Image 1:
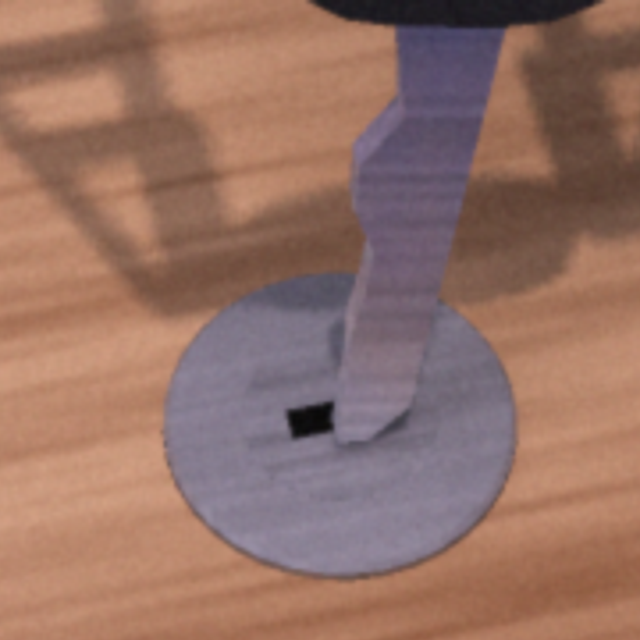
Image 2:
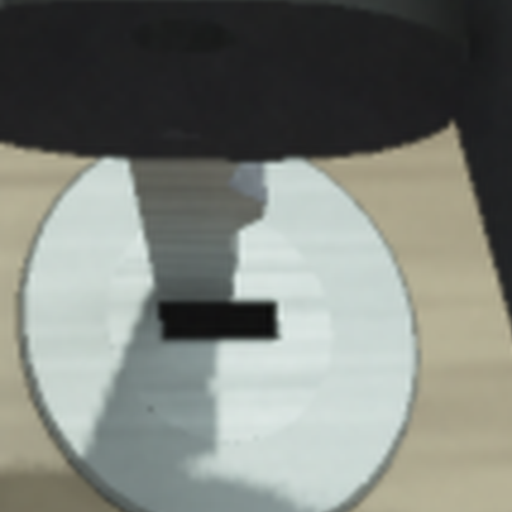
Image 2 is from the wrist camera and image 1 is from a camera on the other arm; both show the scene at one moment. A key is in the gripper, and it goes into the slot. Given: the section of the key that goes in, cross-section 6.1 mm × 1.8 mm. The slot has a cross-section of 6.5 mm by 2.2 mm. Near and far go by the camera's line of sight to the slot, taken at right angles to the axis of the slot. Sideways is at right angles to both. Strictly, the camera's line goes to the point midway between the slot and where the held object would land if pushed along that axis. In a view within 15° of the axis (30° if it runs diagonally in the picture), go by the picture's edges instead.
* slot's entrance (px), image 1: (340, 415)
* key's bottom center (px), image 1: (349, 430)
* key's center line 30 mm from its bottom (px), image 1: (443, 11)
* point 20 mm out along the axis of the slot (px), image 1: (347, 194)
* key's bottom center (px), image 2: (214, 284)
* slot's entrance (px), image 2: (218, 321)
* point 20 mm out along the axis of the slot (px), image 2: (271, 181)
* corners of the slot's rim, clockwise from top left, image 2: (157, 301), (275, 299), (281, 341), (161, 343)
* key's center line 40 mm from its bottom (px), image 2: (187, 58)
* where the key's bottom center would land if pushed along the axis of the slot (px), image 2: (212, 289)
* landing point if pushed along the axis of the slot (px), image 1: (349, 437)
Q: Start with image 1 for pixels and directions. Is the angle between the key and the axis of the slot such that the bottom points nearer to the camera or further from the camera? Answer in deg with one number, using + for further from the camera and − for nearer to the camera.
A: -8.4
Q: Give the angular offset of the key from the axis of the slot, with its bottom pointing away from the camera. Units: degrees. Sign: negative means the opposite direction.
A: -8.4
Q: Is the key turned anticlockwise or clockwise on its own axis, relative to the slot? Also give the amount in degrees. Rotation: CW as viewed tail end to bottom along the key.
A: clockwise, 4.8°
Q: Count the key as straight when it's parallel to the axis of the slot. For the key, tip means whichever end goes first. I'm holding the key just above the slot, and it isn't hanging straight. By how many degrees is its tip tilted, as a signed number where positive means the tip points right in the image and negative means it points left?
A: -7.3°
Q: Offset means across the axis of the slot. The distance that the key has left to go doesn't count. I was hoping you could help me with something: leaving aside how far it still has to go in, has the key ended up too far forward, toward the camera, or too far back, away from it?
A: forward
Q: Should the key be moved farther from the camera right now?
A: Yes
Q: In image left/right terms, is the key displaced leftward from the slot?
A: No
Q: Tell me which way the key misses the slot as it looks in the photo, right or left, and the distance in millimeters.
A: Right, 0.6 millimeters
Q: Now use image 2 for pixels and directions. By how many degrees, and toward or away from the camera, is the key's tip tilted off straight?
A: 9.7 degrees, away from the camera.
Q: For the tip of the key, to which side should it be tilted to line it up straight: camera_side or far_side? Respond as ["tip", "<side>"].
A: ["tip", "camera_side"]
